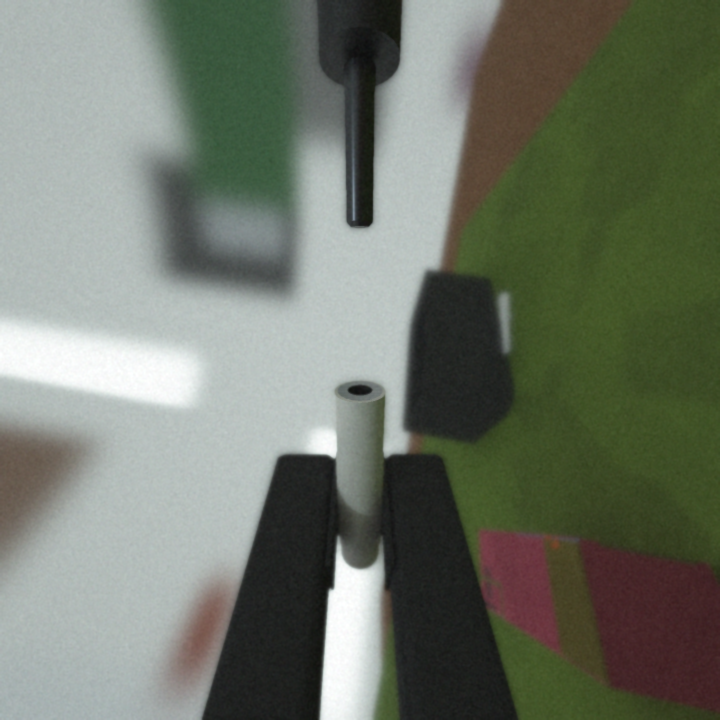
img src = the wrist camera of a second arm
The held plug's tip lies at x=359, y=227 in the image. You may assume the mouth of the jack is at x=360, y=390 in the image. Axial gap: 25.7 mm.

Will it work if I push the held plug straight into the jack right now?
Yes. It's lined up and straight, so push it straight in.
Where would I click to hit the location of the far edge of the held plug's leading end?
x=359, y=228
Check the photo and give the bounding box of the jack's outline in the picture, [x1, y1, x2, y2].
[347, 384, 372, 395]
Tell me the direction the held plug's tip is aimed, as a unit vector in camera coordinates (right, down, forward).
[0.00, 0.94, 0.33]
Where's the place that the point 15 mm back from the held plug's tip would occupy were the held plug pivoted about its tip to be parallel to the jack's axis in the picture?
x=359, y=94
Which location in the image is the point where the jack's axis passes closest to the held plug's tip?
x=360, y=227
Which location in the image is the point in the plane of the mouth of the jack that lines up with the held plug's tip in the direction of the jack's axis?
x=359, y=389
